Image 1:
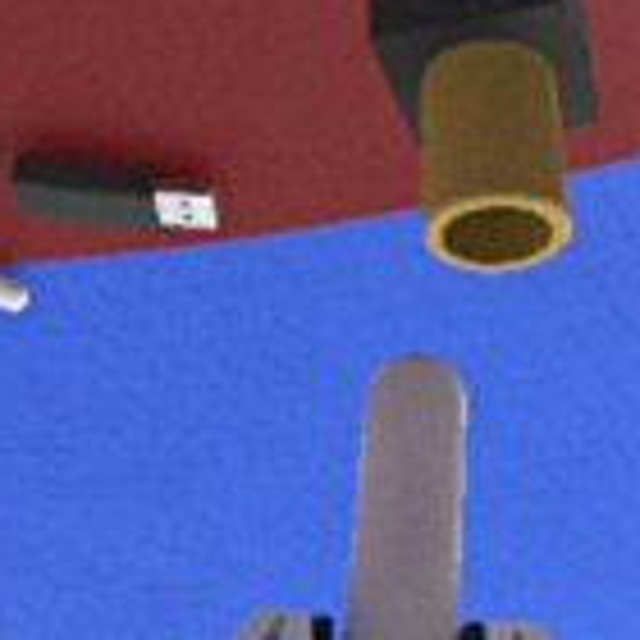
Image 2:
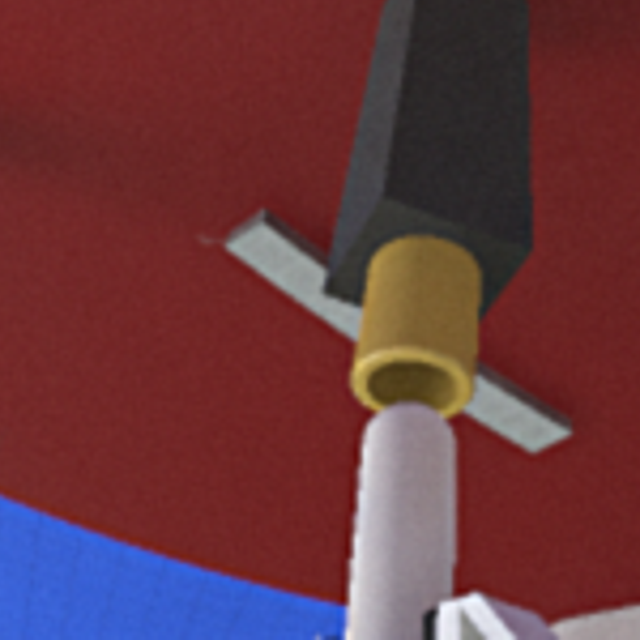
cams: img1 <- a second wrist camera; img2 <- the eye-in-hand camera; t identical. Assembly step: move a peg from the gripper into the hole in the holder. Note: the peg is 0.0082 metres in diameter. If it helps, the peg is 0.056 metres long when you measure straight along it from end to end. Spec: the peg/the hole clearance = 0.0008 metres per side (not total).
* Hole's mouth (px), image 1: [497, 236]
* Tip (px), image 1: [418, 358]
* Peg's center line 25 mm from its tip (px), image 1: [401, 626]
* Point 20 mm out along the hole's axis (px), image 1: [508, 436]
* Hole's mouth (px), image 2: [412, 388]
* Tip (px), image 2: [410, 413]
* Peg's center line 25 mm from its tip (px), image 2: [399, 628]
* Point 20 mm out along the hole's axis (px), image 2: [397, 538]
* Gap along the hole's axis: 10.1 mm
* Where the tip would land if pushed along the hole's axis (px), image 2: [418, 340]
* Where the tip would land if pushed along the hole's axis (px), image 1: [418, 264]

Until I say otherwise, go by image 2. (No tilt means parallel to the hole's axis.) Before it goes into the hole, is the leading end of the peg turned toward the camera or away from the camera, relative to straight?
away

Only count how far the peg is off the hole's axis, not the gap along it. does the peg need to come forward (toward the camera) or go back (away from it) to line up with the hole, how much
back, 8.3 mm

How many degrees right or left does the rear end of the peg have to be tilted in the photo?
2° left.

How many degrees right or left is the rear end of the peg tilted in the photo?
2° right.

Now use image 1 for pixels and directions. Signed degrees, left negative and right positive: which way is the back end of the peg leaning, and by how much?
-3°
